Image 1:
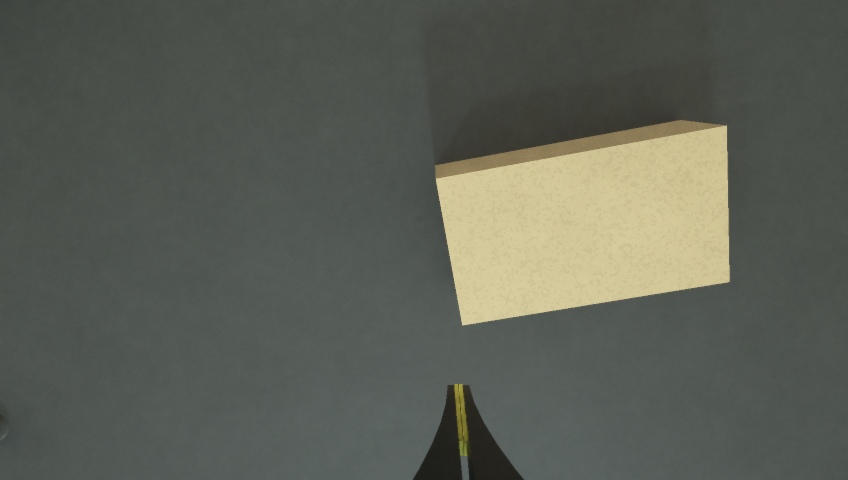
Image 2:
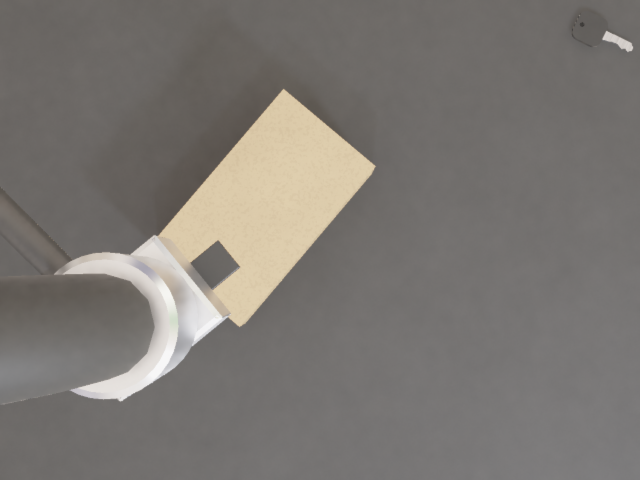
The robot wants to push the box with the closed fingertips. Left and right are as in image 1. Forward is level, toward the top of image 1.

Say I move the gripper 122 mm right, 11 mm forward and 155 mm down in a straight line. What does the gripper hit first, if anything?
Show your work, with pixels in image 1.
Path of the gripper's tip: [458, 390] to [630, 244]
Height above the table: 174 mm to 19 mm
After 154 mm, a finger hits the box at [608, 260].
Answer: The box
